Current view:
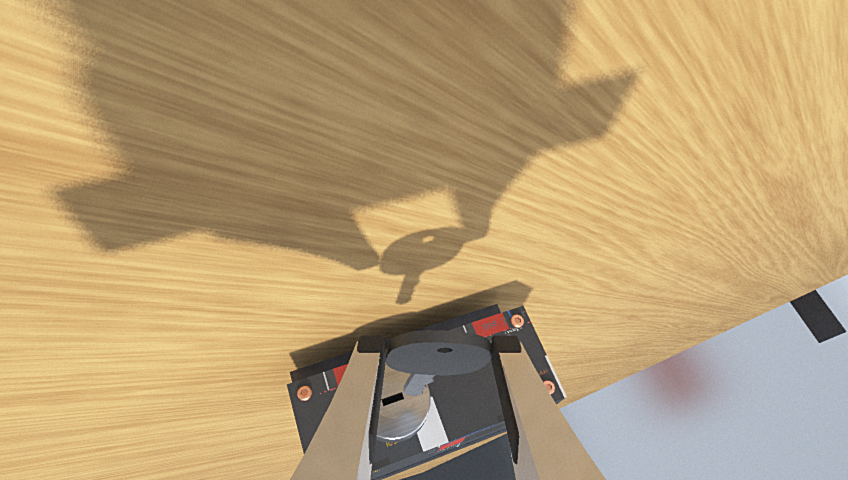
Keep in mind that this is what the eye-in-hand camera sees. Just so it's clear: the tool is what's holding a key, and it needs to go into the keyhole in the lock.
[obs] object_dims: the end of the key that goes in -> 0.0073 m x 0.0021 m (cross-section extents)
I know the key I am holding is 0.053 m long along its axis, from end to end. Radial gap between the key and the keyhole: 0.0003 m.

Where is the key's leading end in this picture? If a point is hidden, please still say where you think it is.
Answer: [412, 392]
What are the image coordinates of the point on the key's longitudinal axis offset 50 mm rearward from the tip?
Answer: [446, 341]
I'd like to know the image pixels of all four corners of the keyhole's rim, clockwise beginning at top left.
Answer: [381, 399], [402, 391], [404, 399], [383, 406]
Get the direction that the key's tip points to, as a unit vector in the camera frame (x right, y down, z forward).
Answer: [-0.19, 0.49, 0.85]
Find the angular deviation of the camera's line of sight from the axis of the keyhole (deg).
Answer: 12 degrees
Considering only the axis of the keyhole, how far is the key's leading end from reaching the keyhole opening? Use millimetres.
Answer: Hard to tell when looking along the axis: about 11 to 32 mm. A look from the side would settle it.
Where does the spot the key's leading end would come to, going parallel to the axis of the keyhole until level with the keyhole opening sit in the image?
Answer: [410, 402]
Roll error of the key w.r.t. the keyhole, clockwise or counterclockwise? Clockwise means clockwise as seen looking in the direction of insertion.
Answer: Clockwise
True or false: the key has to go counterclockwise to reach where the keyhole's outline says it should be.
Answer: True.
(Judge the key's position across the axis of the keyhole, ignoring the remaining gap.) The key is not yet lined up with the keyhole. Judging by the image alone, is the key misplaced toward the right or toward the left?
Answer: Toward the right
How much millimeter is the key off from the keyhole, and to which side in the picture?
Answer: 6 mm to the right
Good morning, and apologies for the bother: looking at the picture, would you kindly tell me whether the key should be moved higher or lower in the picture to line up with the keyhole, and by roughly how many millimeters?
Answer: Higher, by 1 mm
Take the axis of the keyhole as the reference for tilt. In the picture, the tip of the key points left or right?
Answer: left
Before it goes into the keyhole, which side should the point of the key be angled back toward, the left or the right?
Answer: It should be angled back toward the right.
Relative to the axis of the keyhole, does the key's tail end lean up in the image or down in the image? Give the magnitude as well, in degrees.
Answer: Up, 2 degrees
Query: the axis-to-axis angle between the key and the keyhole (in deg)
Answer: 7 degrees
